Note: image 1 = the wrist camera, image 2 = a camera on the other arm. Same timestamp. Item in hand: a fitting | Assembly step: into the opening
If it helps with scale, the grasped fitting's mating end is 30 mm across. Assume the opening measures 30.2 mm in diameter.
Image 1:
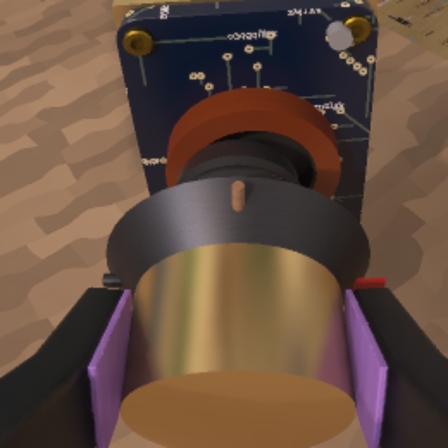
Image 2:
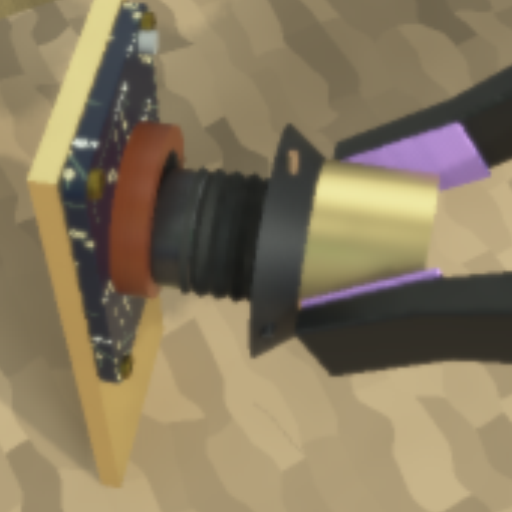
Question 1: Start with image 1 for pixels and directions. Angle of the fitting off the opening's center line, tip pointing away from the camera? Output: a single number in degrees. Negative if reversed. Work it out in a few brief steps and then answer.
If it were straight, the fitting would be seen about 46° from end-on
It's seen about 45° from end-on
Its back end leans 46 - 45 = 1° closer to the camera, so its tip points farther from the camera
=> 1
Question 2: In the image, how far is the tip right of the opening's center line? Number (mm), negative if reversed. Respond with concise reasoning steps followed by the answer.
Tip at (238, 181), opening at (253, 177)
Gap along the axis ≈ 0.4 mm
Pushed straight in, it lands at (238, 180)
Its miss has a component of 15.4 px left
Scale that way ≈ 4.0 px/mm
Offset = 15.4 / 4.0 = 3.8 mm
=> -3.8
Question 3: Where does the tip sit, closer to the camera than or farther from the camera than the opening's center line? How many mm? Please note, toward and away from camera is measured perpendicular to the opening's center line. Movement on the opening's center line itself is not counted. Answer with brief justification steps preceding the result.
Image 1: tip at (238, 181), opening at (253, 177)
Image 2: tip at (163, 226), opening at (165, 212)
Let g be the gap along the axis, d the offset away from image 1's camera, and s the offset to the right in image 1
s ≈ -3.8 mm
In image 1 it looks 0.8 mm out along the axis: 0.72 g + 0.7 d + 0.01 s = 0.8
In image 2 it looks 0.1 mm out along the axis: 0.98 g + 0.14 d + 0.12 s = 0.1
Solving: g = 0.5 mm, d = 0.7 mm
=> 0.7 mm farther
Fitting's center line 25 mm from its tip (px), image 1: (238, 261)
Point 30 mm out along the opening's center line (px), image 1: (258, 275)
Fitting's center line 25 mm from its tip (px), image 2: (263, 240)
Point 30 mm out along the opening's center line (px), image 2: (284, 229)
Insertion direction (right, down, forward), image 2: [-0.97, -0.16, 0.21]
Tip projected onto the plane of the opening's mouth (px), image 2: (162, 226)
